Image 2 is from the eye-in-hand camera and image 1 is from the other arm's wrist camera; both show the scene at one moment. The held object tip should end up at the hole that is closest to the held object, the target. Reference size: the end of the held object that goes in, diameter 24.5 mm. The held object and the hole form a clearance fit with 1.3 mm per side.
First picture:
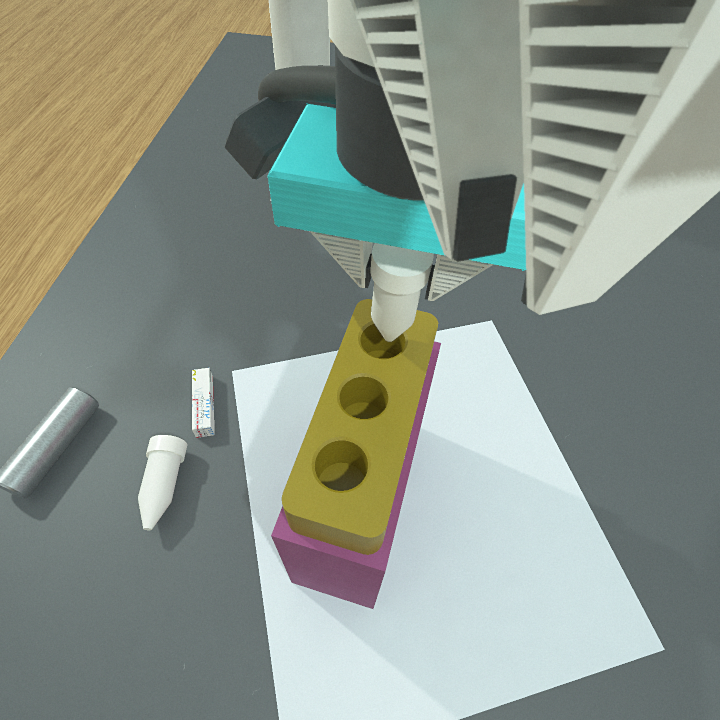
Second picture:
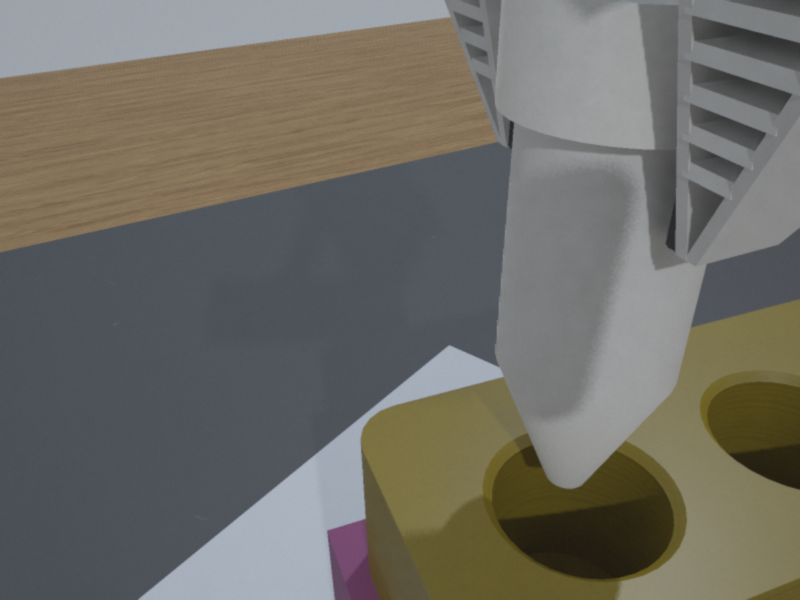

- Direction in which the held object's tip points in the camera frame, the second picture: [0.00, 0.86, 0.52]
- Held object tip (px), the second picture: (565, 473)
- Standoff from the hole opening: 1.5 mm
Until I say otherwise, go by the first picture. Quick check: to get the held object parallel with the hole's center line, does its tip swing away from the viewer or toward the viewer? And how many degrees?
Toward, 2 deg
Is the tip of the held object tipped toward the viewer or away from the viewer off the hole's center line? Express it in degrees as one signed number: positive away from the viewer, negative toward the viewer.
2
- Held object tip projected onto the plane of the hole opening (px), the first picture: (389, 338)
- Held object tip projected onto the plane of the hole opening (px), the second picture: (564, 480)
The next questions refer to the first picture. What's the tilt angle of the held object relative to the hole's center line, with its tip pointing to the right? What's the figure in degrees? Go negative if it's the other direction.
-1
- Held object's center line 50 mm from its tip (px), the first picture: (398, 280)
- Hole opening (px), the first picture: (383, 338)
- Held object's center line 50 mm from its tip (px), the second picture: (616, 162)
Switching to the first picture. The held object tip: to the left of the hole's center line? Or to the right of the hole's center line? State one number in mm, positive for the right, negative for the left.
3.6
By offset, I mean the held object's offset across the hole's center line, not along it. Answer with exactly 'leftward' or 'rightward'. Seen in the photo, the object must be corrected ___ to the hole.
leftward
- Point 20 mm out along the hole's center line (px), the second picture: (599, 393)
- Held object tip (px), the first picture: (389, 337)
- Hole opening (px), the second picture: (582, 495)
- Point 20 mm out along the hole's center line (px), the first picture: (385, 317)
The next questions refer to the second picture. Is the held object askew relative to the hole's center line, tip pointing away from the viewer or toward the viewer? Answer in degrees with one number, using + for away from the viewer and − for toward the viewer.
-2
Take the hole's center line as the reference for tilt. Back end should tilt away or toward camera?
toward
